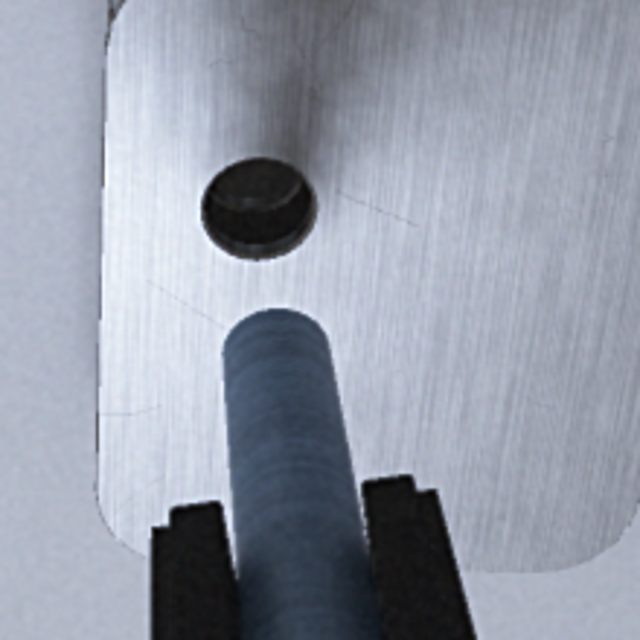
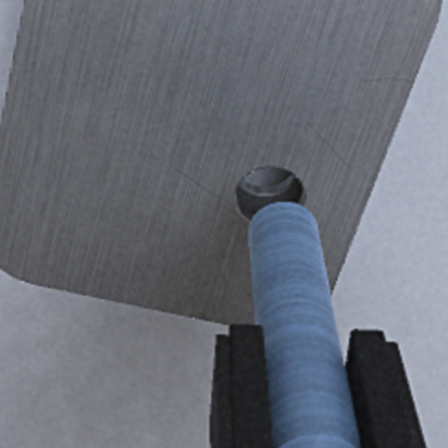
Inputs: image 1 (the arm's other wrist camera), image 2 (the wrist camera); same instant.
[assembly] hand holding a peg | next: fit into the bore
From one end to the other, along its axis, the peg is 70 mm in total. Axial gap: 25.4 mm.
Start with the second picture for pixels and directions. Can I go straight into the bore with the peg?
No. Move the peg 2.1 mm left and 8.0 mm away from the camera. Then slide it straight in.
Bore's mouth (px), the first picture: (259, 210)
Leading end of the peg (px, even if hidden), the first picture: (275, 346)
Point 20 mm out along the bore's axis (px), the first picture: (268, 277)
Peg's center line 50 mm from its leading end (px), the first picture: (307, 600)
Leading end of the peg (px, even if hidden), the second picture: (282, 226)
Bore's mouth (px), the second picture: (269, 197)
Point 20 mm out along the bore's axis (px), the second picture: (275, 243)
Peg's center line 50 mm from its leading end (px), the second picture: (303, 386)
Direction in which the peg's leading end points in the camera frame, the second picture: [-0.01, -0.41, 0.91]
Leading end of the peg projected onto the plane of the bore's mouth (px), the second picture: (274, 169)
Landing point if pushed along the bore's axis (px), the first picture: (263, 255)
